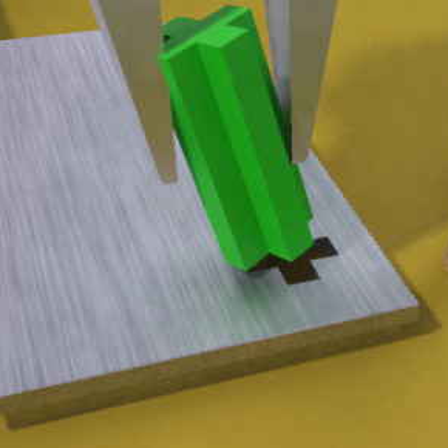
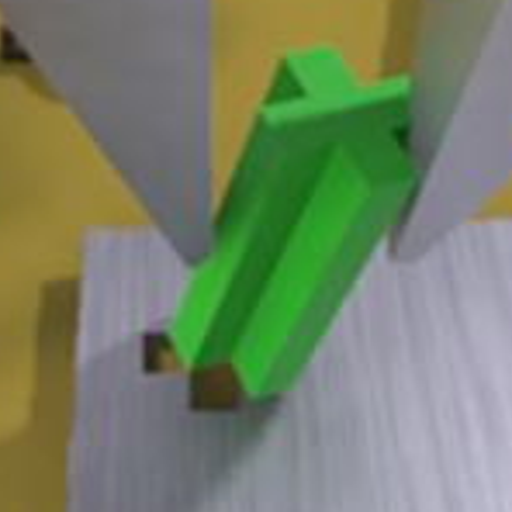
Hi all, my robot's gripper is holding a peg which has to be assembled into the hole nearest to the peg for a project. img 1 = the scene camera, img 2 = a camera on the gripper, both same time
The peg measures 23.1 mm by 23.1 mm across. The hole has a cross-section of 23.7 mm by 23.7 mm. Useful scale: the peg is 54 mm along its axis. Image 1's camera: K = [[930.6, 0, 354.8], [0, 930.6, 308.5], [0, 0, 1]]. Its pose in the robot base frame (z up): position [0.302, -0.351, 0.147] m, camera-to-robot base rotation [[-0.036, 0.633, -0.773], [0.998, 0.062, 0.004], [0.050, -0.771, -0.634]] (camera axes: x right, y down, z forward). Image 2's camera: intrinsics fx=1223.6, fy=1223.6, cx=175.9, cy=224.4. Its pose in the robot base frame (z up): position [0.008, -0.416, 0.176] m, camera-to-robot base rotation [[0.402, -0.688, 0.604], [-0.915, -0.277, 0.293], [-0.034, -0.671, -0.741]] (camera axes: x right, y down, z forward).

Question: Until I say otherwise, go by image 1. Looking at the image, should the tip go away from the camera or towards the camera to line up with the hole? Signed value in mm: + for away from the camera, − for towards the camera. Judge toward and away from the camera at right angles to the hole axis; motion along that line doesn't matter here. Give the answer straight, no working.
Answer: 1.1
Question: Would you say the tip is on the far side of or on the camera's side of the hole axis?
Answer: Camera's side
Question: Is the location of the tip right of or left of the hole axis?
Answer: Left
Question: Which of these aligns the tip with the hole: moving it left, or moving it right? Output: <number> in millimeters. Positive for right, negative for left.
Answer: 4.4
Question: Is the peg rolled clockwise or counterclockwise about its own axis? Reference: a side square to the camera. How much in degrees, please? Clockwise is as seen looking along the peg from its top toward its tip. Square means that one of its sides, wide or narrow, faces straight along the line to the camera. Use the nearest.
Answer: 33 degrees counterclockwise
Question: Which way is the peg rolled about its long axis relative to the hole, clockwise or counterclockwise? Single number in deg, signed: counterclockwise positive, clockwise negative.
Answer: 26
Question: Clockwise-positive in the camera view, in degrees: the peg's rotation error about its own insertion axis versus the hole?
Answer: -26°
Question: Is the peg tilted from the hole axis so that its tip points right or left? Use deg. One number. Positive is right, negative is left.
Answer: 15
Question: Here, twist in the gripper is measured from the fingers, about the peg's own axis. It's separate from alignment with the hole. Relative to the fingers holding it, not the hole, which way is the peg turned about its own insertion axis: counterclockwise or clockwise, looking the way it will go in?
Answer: Counterclockwise
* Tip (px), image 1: (270, 239)
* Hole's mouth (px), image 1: (288, 254)
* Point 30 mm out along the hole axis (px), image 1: (288, 146)
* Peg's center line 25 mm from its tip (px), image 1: (239, 150)
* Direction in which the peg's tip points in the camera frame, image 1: [0.21, 0.75, 0.63]
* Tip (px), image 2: (240, 332)
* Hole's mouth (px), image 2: (213, 350)
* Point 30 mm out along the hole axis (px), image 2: (210, 229)
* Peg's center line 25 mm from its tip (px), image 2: (285, 243)
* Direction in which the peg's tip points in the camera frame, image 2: [-0.22, 0.59, 0.78]
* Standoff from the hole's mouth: 5.2 mm
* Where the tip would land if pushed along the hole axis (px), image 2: (240, 351)
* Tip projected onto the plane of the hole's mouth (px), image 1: (270, 256)
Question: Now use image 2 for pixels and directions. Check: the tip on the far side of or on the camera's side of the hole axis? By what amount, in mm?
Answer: 0.2 mm to the camera's side
